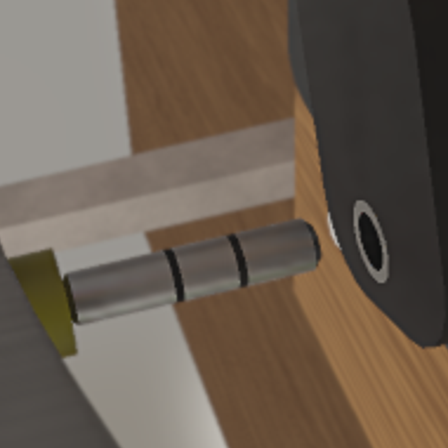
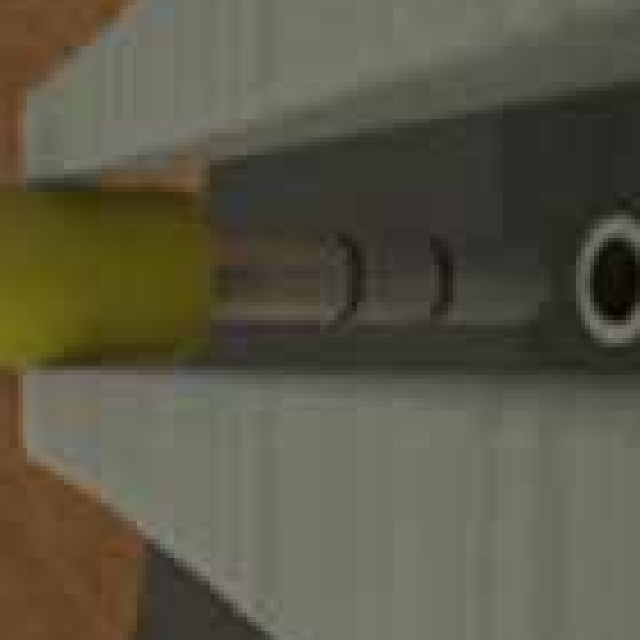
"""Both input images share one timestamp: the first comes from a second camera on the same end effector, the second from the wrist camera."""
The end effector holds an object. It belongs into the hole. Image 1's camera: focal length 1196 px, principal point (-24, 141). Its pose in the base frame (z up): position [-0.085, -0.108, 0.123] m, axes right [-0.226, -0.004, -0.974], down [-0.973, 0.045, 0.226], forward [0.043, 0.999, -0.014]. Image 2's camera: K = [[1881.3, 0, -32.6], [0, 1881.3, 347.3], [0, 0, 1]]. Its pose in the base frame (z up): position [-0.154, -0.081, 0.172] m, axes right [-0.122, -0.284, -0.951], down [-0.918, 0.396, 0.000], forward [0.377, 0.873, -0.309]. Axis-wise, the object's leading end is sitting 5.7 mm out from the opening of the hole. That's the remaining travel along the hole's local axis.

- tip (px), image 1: (314, 242)
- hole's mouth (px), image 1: (370, 241)
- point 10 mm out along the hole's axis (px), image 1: (286, 261)
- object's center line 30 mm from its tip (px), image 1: (64, 301)
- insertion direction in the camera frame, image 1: [0.97, -0.23, 0.01]
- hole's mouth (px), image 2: (616, 280)
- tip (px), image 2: (531, 281)
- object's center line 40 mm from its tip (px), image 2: (47, 275)
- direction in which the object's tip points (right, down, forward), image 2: [0.95, 0.00, 0.31]
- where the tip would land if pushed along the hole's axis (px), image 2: (593, 282)
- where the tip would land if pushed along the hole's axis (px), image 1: (361, 231)
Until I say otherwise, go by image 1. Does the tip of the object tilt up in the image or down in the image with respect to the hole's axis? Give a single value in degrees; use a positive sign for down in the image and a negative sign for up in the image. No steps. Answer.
0
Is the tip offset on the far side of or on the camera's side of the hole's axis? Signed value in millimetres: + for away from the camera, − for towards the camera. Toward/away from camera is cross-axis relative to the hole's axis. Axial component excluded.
2.4
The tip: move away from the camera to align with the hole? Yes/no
no
